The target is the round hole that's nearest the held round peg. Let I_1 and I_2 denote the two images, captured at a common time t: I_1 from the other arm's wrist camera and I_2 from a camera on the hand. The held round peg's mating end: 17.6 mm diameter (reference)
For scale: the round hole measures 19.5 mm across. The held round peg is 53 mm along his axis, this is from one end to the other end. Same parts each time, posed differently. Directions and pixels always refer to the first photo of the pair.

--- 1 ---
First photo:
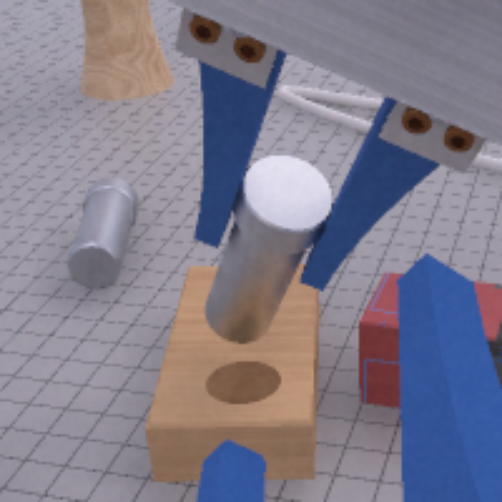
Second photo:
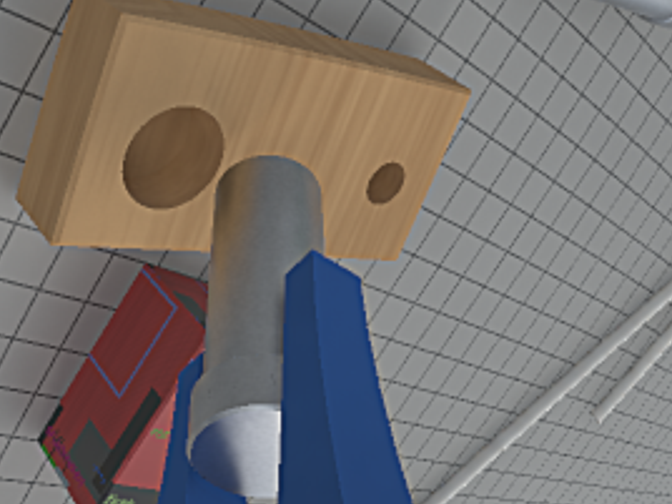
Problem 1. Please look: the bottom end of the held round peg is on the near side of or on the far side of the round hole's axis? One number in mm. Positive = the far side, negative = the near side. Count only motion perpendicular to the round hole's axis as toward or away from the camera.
+10.5
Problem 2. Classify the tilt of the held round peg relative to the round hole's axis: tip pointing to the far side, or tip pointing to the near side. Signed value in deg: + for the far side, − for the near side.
+30
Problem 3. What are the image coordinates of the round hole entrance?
[243, 381]
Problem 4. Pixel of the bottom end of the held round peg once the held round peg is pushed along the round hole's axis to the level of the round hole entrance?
[242, 359]
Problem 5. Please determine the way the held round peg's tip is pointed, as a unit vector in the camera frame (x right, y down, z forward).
[-0.27, 0.44, 0.86]
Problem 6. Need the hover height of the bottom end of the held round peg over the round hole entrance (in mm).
13.8

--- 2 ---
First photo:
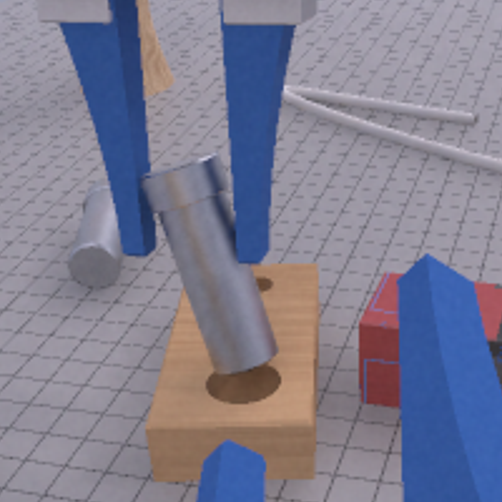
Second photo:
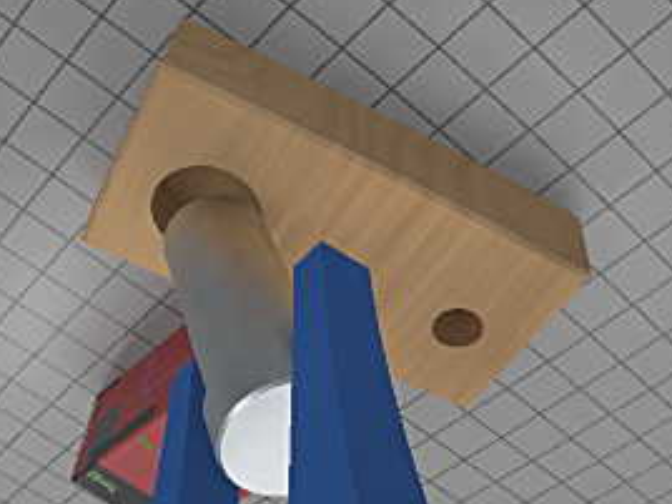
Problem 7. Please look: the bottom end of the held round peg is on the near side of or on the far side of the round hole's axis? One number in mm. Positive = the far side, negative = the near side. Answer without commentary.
+2.4
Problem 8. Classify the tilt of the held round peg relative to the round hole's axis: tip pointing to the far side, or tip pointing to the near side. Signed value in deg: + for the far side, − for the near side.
-17
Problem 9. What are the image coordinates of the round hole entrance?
[243, 381]
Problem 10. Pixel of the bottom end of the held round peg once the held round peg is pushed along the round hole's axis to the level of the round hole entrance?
[248, 376]
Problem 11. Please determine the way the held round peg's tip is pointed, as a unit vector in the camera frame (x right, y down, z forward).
[0.30, 0.90, 0.31]
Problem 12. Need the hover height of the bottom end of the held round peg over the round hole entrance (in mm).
4.2
